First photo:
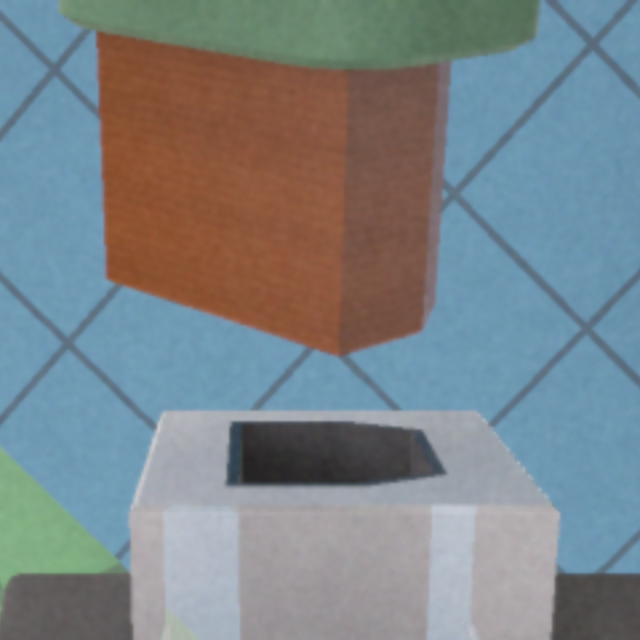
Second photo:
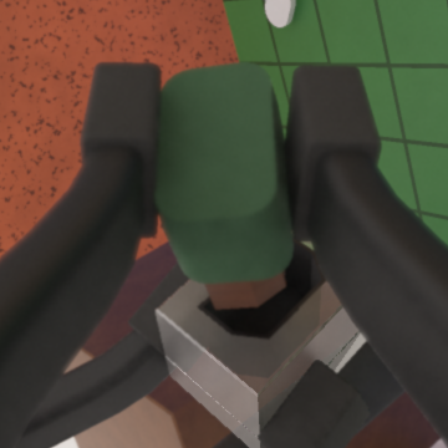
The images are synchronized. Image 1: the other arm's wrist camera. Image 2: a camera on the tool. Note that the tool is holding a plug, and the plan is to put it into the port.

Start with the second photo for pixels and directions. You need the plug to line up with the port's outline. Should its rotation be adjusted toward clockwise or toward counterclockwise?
It should be adjusted toward clockwise.
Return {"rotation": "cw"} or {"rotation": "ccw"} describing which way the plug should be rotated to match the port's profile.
{"rotation": "cw"}
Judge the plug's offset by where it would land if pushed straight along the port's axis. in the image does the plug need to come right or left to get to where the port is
right
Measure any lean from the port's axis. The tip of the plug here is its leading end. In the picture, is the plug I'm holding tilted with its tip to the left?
No
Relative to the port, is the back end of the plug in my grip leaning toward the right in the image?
No
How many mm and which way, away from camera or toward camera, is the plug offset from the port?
1.3 mm away from the camera.
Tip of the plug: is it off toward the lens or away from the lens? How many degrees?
Away from the lens, 8°
